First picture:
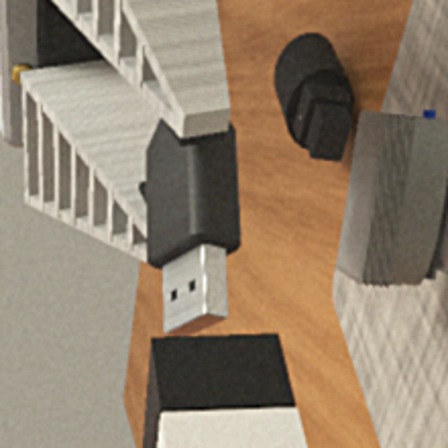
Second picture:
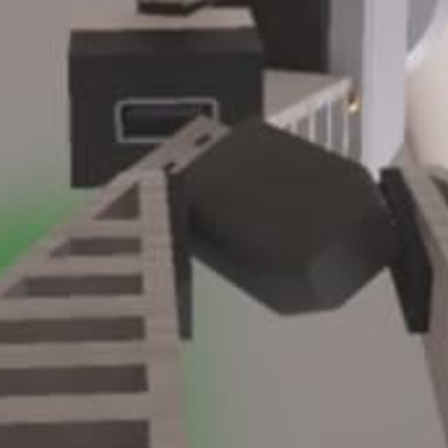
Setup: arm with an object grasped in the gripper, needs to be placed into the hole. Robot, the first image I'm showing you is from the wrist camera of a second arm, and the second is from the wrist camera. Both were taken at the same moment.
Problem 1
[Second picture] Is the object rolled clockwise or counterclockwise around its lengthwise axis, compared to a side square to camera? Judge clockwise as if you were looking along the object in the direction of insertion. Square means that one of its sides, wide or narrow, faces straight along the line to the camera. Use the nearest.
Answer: clockwise
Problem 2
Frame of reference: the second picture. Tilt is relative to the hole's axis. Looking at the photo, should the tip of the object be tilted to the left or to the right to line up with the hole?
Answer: To the right.
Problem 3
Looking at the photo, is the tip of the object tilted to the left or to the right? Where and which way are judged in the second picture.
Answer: To the left.
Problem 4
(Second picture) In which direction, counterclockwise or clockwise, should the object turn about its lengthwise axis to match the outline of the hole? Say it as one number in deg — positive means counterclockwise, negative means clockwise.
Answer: -28
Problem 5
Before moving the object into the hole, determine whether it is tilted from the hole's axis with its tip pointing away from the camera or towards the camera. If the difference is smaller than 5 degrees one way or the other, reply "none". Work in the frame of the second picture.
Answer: none
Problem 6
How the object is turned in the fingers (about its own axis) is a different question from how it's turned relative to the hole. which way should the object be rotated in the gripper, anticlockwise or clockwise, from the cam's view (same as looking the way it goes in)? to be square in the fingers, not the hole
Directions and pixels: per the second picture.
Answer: clockwise
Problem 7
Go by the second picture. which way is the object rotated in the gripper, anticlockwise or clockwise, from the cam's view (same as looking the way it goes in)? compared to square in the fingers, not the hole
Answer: anticlockwise
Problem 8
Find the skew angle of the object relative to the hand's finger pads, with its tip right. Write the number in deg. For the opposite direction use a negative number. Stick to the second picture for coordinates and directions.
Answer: -25
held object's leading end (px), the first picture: [195, 326]
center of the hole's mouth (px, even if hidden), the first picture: [207, 393]
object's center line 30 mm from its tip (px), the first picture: [190, 158]
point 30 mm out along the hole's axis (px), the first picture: [183, 257]
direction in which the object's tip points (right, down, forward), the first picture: [0.00, 0.92, -0.38]
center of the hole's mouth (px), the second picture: [167, 120]
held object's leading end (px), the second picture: [172, 156]
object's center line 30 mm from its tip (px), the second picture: [304, 229]
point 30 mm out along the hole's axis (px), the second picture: [176, 207]
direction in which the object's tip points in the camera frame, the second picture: [-0.45, -0.08, 0.89]
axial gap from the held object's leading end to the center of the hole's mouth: 13.6 mm
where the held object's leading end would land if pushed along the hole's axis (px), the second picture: [168, 120]
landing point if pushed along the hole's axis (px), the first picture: [207, 392]
